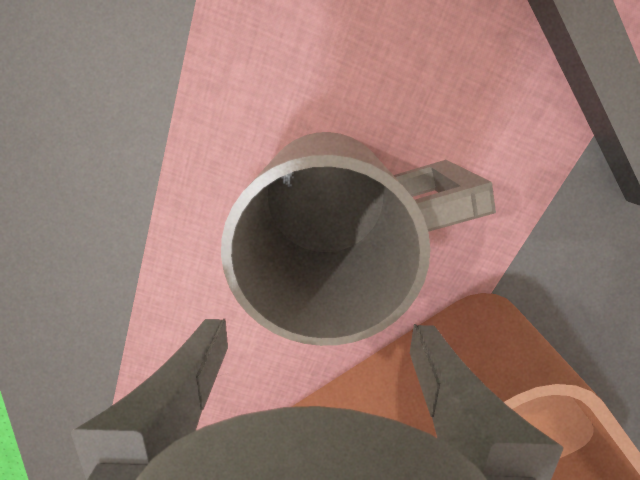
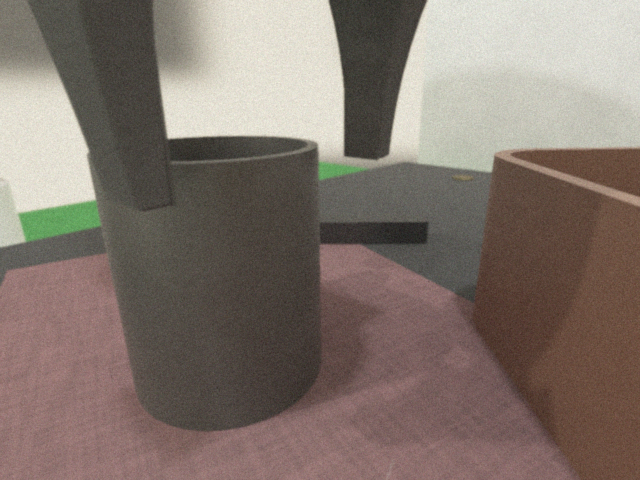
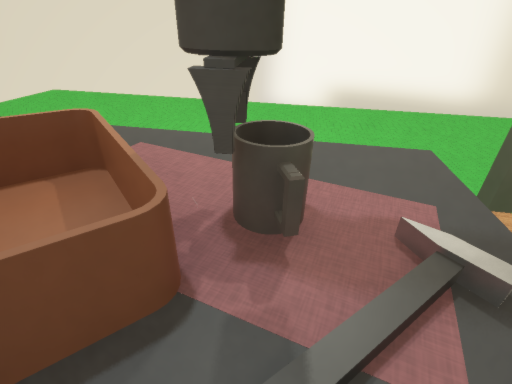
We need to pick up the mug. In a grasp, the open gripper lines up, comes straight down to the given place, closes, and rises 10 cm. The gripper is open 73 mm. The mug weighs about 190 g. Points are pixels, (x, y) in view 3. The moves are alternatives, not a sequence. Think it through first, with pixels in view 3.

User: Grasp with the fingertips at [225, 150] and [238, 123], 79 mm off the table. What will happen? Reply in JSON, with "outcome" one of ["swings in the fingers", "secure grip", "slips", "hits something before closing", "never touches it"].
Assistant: Way in: clear.
The fingers overlap it by 5 mm from their tips.
They meet a corner or a slope.
That's too steep for friction to hold.
Answer: {"outcome": "slips"}

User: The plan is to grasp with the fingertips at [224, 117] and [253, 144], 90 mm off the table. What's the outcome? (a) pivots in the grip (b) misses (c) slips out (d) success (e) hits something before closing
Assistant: Way in: clear.
Between the pads: nothing. They close 5 mm short of it.
Answer: b

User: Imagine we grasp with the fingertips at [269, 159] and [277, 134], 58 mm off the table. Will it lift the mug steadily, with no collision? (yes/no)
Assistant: Way in: clear.
The fingers overlap it by 27 mm from their tips.
Width at the pads: 4 mm
Once gripped, the pads press on it about 5° from head-on.
Weight: about 190 g
Center of mass: [272, 183], 40 mm horizontally from the middle of where it's gripped
The pads can hold that.
Answer: yes

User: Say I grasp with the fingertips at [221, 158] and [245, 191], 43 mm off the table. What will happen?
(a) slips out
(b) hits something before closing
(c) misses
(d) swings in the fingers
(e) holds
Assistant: Way in: a finger hits the mug at [253, 145].
Answer: b

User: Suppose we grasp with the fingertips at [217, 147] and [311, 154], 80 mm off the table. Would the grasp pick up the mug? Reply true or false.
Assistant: Way in: clear.
The fingers overlap it by 4 mm from their tips.
They meet a corner or a slope.
That's too steep for friction to hold.
Answer: false
